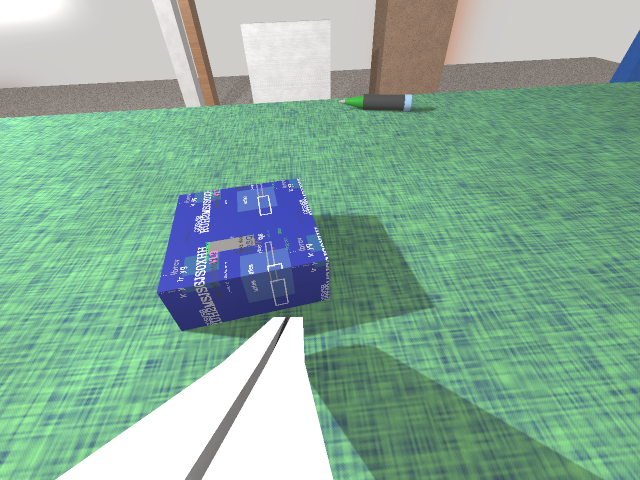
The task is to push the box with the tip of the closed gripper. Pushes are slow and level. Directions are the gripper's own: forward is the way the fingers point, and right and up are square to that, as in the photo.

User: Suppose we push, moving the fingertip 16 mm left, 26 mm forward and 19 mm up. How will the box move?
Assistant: It slides along with almost no turn.

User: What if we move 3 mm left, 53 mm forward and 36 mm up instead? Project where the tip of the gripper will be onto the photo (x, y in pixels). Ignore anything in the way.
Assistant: (293, 239)

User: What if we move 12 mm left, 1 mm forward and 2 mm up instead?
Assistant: (263, 328)

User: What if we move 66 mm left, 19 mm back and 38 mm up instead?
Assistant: (101, 257)

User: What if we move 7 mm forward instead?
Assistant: (292, 326)

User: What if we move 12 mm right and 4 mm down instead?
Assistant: (315, 342)
